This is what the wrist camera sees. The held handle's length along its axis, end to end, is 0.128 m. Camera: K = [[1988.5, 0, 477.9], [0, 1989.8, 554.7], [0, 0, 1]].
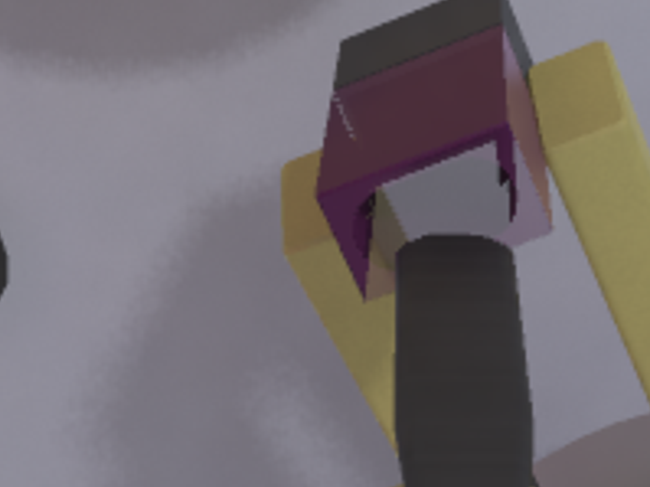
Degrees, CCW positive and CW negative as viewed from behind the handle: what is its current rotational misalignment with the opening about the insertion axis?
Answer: -23°
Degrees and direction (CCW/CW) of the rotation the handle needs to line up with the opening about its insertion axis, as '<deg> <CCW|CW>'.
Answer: 23 CCW
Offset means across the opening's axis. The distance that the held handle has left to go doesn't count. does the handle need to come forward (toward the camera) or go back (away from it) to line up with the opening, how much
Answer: forward, 2.5 mm
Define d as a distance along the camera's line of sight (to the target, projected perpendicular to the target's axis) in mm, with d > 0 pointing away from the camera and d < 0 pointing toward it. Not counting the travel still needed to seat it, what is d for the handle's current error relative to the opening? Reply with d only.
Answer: 2.5
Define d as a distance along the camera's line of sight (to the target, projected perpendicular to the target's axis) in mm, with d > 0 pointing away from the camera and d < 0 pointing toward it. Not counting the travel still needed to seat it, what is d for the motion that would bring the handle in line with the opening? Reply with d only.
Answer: -2.5
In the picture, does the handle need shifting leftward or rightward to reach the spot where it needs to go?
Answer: It needs shifting leftward.
